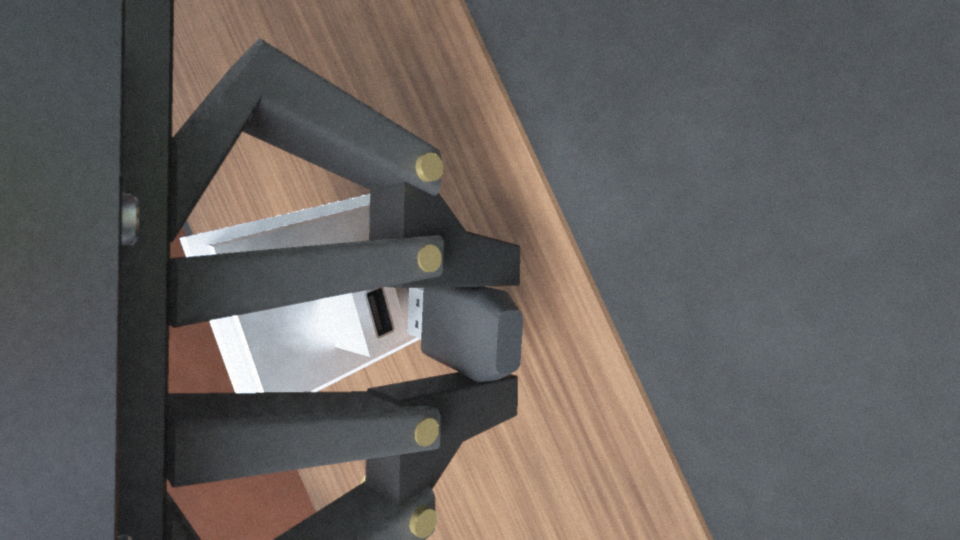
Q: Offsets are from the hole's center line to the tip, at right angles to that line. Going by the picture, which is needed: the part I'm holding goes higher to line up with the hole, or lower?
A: lower
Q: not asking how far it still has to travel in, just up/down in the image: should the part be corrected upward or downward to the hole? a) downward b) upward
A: a
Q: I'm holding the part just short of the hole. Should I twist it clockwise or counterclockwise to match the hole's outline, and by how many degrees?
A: Counterclockwise, 18 degrees.
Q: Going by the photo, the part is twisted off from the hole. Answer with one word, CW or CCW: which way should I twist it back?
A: CCW
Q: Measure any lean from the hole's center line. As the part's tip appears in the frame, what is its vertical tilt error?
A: Tip tilted up
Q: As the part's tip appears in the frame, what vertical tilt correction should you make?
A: Tip tilted down
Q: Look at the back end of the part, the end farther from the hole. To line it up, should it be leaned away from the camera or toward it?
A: Away
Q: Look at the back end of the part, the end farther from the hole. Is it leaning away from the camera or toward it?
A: Toward it
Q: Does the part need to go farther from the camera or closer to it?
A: Closer to the camera, by 3.4 mm.
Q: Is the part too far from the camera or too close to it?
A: Too far from the camera, by 3.4 mm.
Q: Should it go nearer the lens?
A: Yes
